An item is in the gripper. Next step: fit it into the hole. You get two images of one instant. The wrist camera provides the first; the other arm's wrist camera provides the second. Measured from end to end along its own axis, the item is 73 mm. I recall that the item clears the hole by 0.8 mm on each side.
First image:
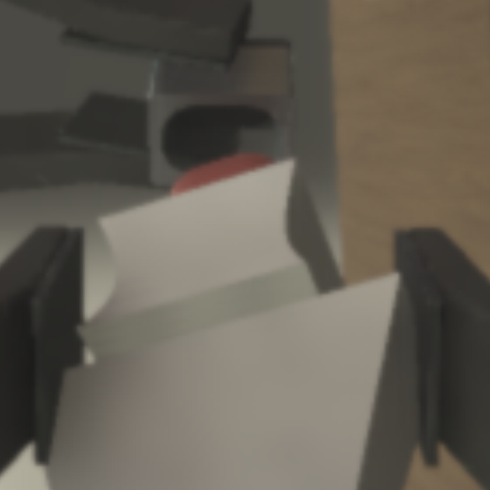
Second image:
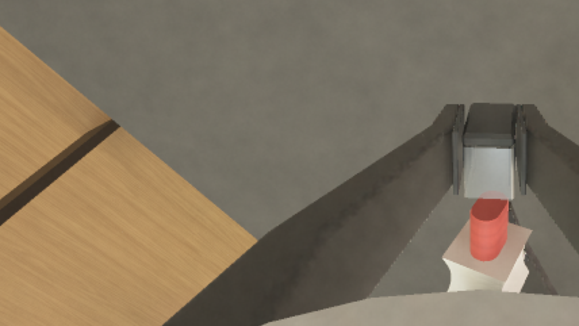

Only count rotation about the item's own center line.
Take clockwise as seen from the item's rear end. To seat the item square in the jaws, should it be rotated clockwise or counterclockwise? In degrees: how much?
Clockwise, 20 degrees
